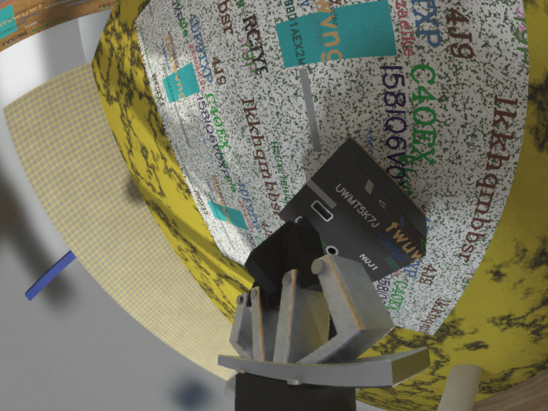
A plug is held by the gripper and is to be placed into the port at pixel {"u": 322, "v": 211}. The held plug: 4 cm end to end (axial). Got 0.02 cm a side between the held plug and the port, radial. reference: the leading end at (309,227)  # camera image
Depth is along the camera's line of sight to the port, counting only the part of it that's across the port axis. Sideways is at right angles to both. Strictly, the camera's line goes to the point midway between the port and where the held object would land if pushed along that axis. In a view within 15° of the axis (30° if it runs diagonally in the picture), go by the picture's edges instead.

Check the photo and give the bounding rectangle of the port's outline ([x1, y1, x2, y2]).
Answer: [312, 201, 332, 220]

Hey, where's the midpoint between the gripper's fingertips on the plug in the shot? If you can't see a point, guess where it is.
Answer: (288,242)

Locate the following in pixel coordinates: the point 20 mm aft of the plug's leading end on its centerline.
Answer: (289,248)

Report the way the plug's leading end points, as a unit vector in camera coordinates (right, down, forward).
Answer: [0.51, -0.36, 0.78]

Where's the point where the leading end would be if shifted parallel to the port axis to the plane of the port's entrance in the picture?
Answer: (327,202)

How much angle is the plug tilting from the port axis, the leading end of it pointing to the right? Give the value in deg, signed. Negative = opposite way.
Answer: 5

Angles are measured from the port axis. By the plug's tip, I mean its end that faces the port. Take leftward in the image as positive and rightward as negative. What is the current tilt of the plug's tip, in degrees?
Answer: -5°

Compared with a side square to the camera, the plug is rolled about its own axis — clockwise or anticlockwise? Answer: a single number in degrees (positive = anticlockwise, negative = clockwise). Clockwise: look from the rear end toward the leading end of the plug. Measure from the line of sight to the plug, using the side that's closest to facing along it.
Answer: -10

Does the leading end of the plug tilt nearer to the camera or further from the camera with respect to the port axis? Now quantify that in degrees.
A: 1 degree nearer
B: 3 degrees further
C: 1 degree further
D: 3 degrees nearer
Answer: B

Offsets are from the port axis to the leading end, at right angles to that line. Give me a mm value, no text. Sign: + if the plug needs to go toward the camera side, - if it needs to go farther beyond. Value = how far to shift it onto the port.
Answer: -7

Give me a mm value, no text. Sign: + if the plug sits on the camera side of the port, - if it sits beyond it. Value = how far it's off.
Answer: 7
